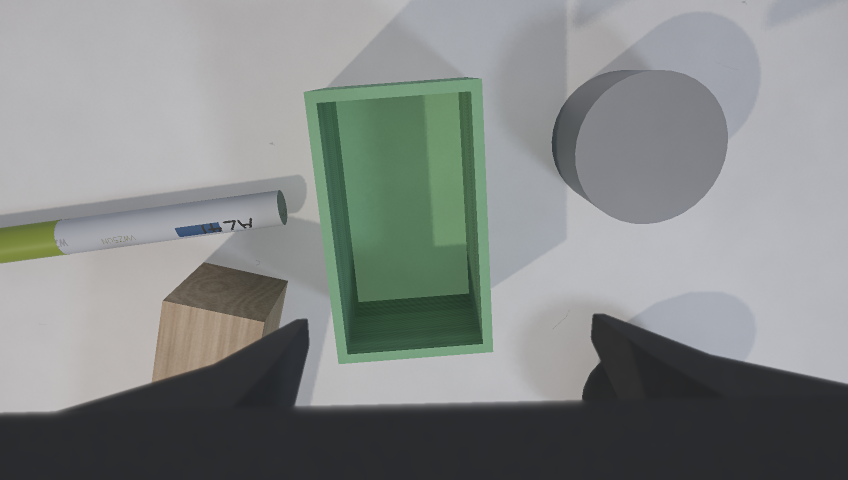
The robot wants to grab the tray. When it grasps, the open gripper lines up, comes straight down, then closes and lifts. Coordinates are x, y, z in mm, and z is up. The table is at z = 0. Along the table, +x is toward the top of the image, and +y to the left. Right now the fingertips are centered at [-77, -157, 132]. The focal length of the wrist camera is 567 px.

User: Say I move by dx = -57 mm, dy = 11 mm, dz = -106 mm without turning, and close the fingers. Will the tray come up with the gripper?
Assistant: No.
